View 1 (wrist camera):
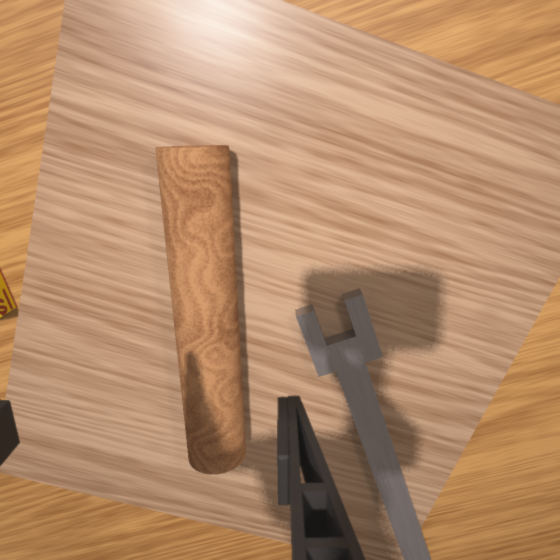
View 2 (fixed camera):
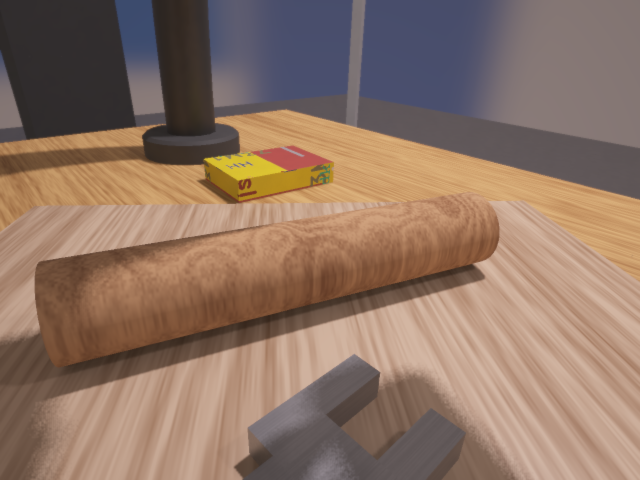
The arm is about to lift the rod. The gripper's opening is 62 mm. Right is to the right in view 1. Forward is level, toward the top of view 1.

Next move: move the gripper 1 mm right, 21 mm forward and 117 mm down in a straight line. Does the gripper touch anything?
No.
